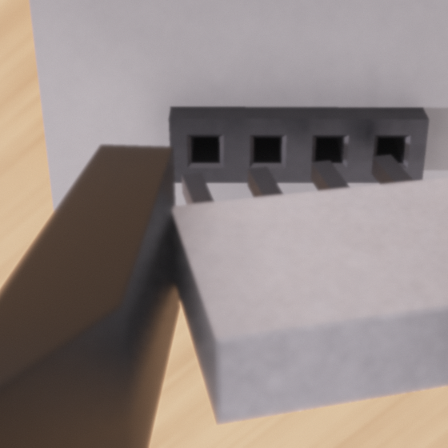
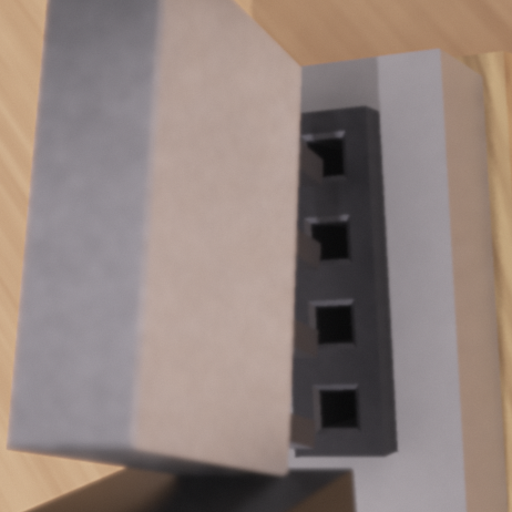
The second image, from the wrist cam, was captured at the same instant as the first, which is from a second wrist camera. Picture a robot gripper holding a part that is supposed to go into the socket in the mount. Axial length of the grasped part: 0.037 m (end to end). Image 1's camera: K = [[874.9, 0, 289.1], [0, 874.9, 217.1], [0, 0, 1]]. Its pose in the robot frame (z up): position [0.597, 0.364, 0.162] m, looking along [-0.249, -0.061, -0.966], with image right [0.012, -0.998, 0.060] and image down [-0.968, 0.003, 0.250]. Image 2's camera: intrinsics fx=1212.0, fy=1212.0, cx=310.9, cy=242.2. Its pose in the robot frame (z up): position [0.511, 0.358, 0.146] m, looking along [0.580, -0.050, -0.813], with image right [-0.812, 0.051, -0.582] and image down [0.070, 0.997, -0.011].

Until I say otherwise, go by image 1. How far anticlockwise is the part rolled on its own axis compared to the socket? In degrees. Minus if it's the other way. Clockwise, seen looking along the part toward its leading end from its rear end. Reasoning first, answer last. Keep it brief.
Across its leading end, its midline runs from [182, 183] to [390, 163]
Matched to the socket, that would run from [182, 183] to [390, 163]
So it's rolled about 0°
=> 0
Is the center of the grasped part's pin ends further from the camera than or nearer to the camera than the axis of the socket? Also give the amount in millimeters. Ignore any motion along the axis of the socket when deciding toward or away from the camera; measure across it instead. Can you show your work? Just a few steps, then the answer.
Image 1: leading end at [289, 173], socket at [298, 151]
Image 2: leading end at [306, 300], socket at [329, 282]
Let g be the gap along the axis, d the offset away from image 1's camera, and s the offset to the right in image 1
s ≈ -1.6 mm
In image 1 it looks 2.4 mm out along the axis: 0.42 g + 0.91 d + 0.02 s = 2.4
In image 2 it looks 2.1 mm out along the axis: 0.35 g - 0.92 d + 0.19 s = 2.1
Solving: g = 6.3 mm, d = -0.2 mm
=> Nearer, 0.2 mm
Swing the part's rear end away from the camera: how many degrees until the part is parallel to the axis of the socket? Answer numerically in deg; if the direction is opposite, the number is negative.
-2
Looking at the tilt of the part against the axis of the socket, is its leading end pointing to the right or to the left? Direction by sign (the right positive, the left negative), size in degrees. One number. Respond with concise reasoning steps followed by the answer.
Leading end at [289, 173]
30 mm back along its center line: [375, 310]
If it were straight, that would be at [307, 314]
The difference has a component of 68.7 px to the right
At about 10.77 px/mm, that's 68.7 / 10.77 = 6.4 mm
Its rear end leans asin(6.4 / 30) = 12° that way, so its leading end points to the left
=> -12
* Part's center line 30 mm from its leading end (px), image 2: [143, 212]
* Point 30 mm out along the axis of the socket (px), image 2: [183, 283]
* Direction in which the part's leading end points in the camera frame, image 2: [0.37, 0.24, 0.90]
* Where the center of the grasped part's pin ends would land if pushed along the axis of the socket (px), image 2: [331, 299]
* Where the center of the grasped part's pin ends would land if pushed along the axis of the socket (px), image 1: [286, 151]
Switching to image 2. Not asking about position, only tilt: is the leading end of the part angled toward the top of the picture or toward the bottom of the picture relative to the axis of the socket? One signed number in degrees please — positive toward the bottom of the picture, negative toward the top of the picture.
12
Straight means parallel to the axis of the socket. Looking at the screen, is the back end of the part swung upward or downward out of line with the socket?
upward
